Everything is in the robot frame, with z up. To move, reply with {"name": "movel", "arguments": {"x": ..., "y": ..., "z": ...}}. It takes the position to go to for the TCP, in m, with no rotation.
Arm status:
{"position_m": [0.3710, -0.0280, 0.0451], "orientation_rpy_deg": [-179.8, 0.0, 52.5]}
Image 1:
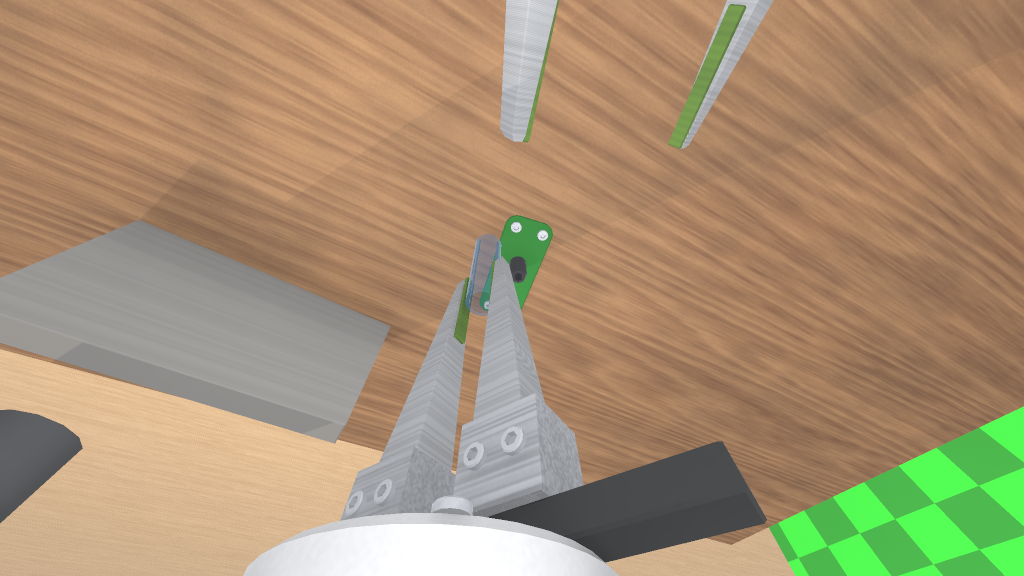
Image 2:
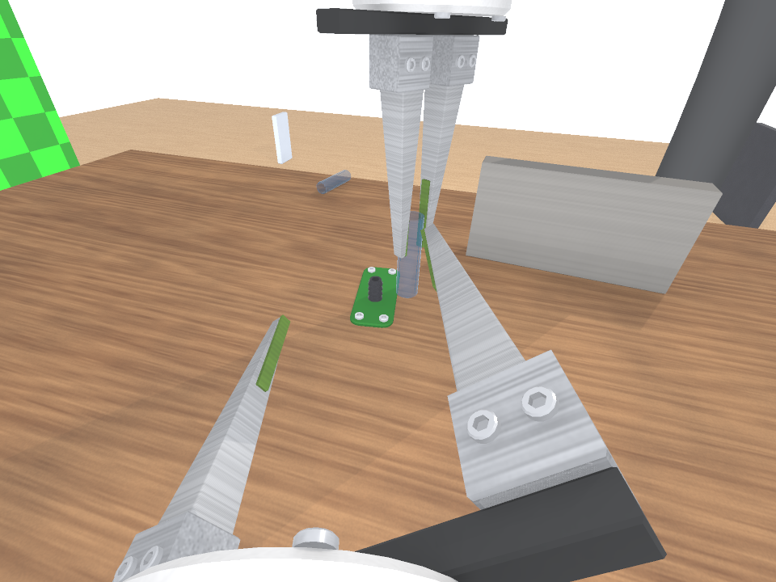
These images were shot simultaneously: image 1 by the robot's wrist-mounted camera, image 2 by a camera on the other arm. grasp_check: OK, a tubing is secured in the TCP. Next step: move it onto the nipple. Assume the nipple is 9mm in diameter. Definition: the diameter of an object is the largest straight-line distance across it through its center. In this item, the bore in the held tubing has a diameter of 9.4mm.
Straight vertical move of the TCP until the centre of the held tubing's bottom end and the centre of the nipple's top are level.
{"name": "movel", "arguments": {"x": 0.3710, "y": -0.0280, "z": 0.0433}}
